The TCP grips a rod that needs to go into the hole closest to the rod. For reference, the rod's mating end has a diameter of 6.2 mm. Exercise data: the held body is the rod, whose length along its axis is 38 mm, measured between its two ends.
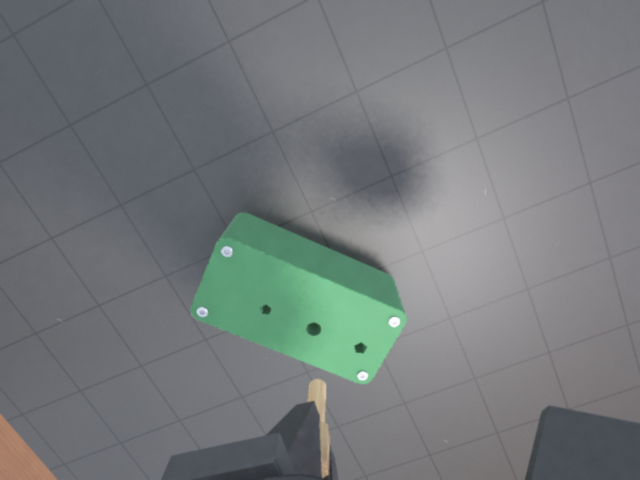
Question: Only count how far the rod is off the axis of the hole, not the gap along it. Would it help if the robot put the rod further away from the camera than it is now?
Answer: No
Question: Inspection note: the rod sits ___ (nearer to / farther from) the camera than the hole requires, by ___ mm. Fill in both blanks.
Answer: Farther from, 1.3 mm
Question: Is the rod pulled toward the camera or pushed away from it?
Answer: pushed
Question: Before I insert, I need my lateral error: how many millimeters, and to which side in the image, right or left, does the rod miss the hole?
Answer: 2.7 mm, right
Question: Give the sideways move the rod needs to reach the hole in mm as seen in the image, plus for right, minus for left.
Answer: -2.7 mm
